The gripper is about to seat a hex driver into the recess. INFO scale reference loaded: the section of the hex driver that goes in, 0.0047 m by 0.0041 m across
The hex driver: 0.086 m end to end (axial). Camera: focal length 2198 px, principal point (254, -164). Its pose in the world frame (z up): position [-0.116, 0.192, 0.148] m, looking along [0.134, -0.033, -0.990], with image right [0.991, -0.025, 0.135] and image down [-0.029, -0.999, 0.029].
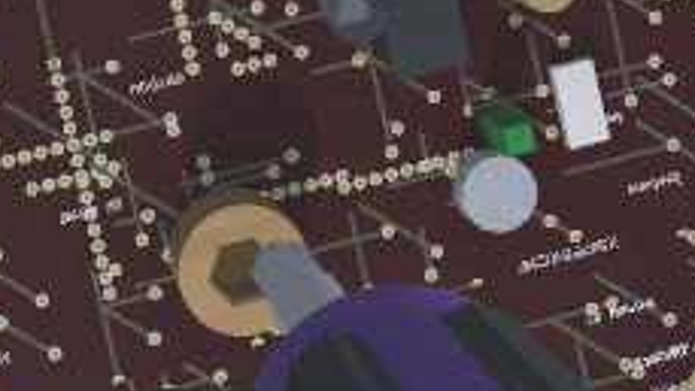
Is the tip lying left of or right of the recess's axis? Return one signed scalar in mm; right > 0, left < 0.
1.2
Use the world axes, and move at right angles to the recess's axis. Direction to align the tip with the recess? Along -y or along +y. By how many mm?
2.7 mm -y
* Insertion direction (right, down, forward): [-0.13, -0.03, 0.99]
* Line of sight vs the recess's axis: 15°
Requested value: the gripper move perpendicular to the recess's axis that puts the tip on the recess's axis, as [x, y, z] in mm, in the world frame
[-1.3, -2.7, 0.0]
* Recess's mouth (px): (244, 270)
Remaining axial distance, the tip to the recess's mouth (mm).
Can't tell exactly when looking along the axis: about 0 to 18 mm. A side view would settle it.
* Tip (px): (283, 269)
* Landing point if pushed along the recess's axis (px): (260, 234)
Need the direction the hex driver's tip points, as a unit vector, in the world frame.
[0.00, 0.00, -1.00]
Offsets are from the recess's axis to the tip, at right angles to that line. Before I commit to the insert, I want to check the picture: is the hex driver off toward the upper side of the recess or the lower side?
It's off toward the upper side in the picture.
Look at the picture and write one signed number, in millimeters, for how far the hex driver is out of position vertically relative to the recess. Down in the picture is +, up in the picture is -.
-2.7 mm
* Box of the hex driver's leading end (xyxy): [251, 239, 315, 299]
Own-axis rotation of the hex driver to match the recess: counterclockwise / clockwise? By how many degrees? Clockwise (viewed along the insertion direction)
11° counterclockwise
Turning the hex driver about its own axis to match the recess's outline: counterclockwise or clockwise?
Counterclockwise
